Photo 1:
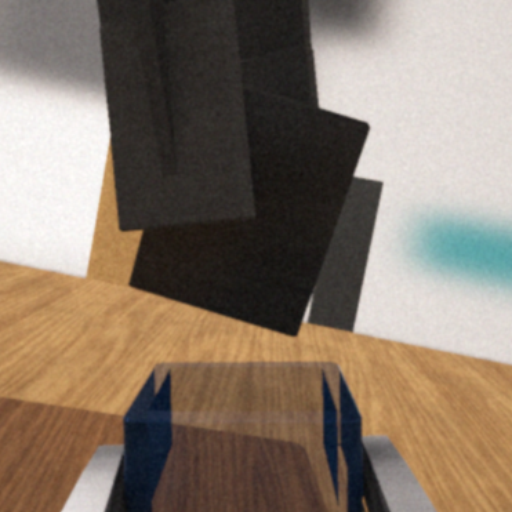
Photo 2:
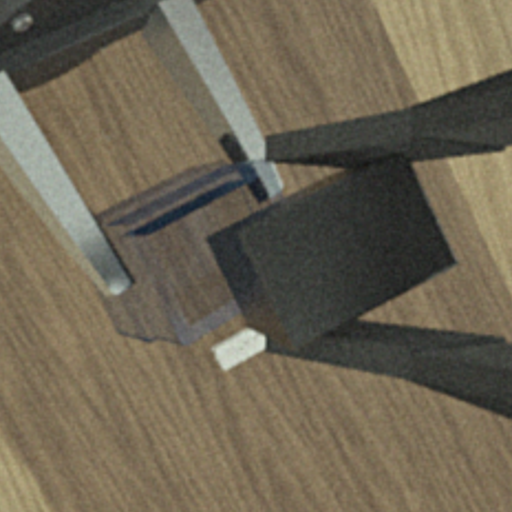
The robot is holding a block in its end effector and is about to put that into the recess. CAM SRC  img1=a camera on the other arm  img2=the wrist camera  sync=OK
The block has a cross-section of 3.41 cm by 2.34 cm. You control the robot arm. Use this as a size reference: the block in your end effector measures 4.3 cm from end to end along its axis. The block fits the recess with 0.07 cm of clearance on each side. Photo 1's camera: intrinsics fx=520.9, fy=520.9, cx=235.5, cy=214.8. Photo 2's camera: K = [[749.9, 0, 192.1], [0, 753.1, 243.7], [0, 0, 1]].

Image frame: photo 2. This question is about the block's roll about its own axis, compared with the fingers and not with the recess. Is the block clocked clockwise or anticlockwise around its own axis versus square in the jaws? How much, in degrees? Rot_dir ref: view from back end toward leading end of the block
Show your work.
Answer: Across its leading end, its midline runs from (270, 207) to (311, 292)
Square in the fingers, that would run from (290, 203) to (290, 297)
So it's rolled about 26° anticlockwise
So: Anticlockwise, 26°
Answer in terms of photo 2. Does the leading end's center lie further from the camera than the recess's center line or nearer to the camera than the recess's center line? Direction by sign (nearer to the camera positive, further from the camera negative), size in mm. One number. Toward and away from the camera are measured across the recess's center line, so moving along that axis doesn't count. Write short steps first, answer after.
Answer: Photo 2: leading end at (290, 250), recess at (226, 249)
Photo 1: leading end at (217, 292), recess at (243, 386)
Let g be the gap along the axis, d the offset away from photo 2's camera, and s the offset downward in photo 2
s ≈ 0.1 mm
In photo 2 it looks 15.0 mm out along the axis: 0.5 g + 0.86 d = 15.0
In photo 1 it looks 19.3 mm out along the axis: 0.94 g + 0.17 d + 0.31 s = 19.3
Solving: g = 19.4 mm, d = 6.2 mm
So: -6.2
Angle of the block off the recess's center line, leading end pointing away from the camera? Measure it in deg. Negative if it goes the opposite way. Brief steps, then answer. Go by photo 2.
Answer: If it were straight, the block would be seen about 35° from end-on
It's seen about 14° from end-on
Its back end leans 35 - 14 = 21° nearer to the camera, so its leading end points further from the camera
So: 21
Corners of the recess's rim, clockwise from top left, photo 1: (170, 367), (322, 366), (337, 411), (147, 410)
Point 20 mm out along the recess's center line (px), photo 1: (242, 292)
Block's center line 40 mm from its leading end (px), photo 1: (273, 110)
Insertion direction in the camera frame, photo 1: [0.02, 1.00, 0.04]
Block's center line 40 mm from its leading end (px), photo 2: (346, 248)
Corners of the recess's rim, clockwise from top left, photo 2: (149, 235), (261, 176), (296, 262), (189, 327)
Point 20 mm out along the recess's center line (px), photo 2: (270, 249)
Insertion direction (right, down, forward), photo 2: [-0.46, 0.00, 0.89]
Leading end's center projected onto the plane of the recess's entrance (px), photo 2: (246, 250)
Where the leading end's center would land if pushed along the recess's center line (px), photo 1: (219, 381)
